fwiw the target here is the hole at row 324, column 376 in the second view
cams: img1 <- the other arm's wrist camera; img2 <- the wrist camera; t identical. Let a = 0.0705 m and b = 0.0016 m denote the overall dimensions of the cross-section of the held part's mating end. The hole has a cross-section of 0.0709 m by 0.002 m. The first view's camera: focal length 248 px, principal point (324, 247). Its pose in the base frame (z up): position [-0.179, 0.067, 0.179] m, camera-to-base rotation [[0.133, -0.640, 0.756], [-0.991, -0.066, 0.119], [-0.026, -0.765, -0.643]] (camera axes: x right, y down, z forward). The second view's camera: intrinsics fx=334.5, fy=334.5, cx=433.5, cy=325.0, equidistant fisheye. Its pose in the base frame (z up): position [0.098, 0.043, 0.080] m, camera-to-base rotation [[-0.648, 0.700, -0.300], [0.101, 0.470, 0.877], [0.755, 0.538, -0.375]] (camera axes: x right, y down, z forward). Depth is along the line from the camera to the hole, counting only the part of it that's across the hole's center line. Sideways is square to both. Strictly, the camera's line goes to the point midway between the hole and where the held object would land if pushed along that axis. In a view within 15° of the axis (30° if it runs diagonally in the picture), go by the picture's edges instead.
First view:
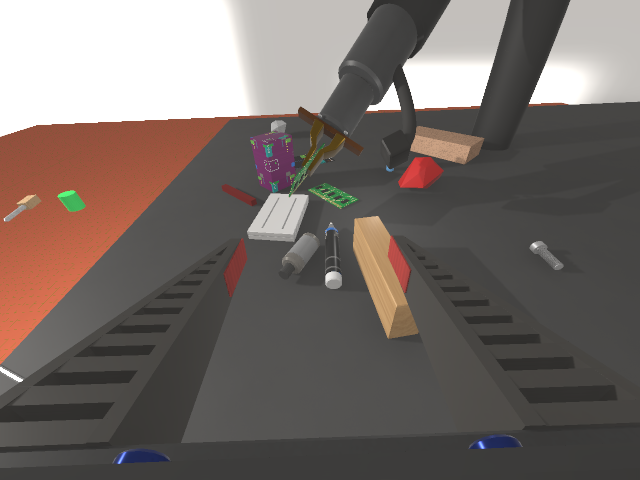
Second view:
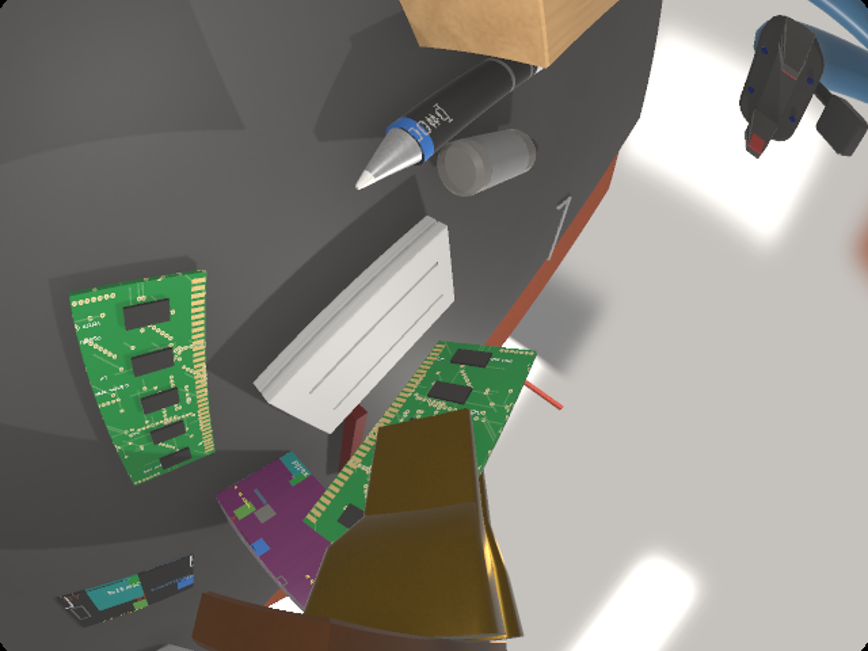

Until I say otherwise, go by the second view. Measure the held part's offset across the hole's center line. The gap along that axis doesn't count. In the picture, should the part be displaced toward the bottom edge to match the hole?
No

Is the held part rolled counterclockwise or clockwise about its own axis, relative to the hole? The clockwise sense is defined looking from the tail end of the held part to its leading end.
clockwise

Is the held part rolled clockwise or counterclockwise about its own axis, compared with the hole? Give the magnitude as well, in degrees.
clockwise, 15.1°

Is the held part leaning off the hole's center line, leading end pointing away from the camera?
yes

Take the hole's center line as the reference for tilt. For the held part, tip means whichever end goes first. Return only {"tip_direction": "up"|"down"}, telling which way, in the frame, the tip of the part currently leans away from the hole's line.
{"tip_direction": "down"}

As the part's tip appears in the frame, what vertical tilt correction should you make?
Tip tilted up

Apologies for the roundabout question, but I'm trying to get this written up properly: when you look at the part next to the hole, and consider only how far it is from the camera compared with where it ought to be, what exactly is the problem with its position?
It's too close to the camera
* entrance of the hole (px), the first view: (289, 212)
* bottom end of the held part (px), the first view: (303, 179)
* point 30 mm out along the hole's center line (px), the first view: (286, 190)
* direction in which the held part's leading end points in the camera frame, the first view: [-0.33, 0.44, 0.84]
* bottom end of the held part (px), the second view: (379, 422)
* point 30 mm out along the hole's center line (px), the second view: (437, 372)
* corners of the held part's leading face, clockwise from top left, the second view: (436, 343), (438, 346), (308, 518), (305, 516)
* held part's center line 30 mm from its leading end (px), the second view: (472, 451)
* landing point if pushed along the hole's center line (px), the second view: (312, 357)
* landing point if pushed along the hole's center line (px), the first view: (305, 202)
